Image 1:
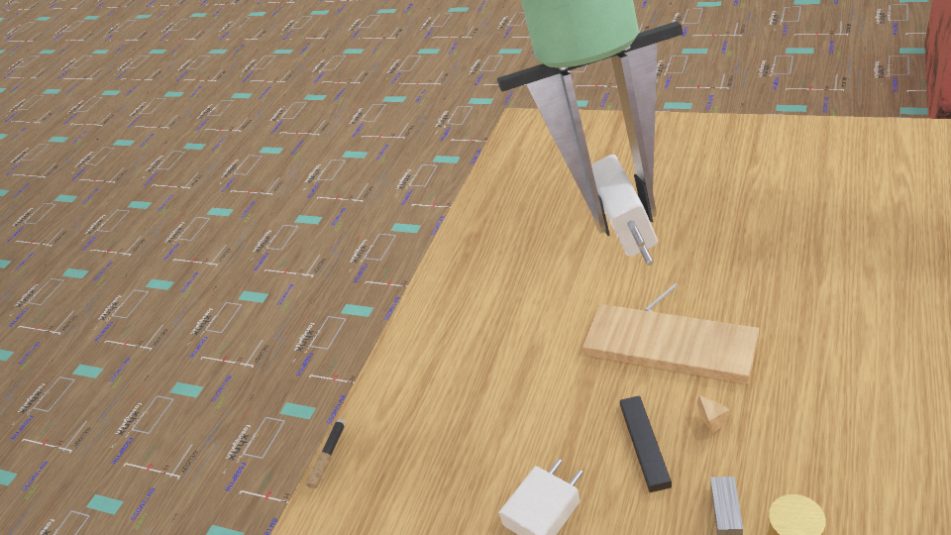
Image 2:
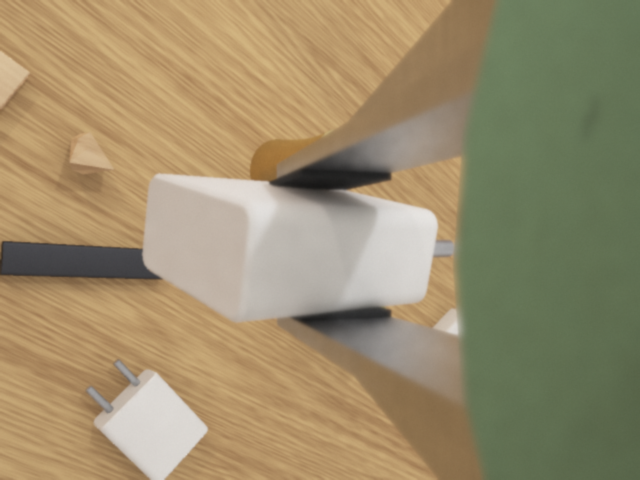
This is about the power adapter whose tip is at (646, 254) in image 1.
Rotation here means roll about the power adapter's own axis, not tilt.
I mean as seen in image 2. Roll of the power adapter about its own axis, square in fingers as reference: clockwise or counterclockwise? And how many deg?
Clockwise, 13°
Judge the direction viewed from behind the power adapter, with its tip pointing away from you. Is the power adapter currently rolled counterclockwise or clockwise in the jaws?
Clockwise
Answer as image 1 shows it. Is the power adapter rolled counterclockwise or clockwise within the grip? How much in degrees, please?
Counterclockwise, 13°
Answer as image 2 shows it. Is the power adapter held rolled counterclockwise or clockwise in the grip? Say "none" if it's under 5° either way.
Clockwise
